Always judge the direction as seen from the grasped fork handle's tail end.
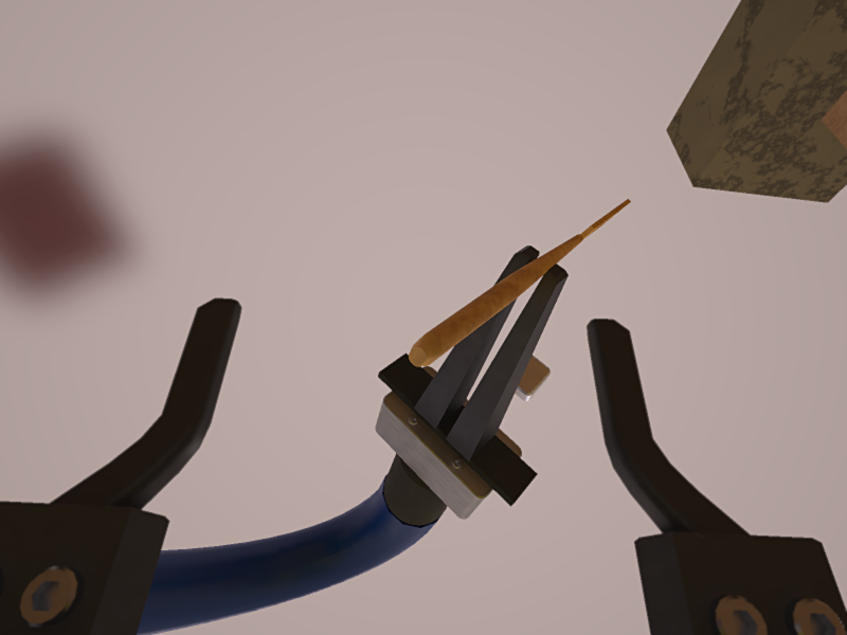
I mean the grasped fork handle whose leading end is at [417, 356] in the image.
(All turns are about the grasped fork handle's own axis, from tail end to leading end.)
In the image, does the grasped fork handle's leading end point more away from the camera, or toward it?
Toward

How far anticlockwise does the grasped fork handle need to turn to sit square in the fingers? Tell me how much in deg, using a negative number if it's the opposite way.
-17
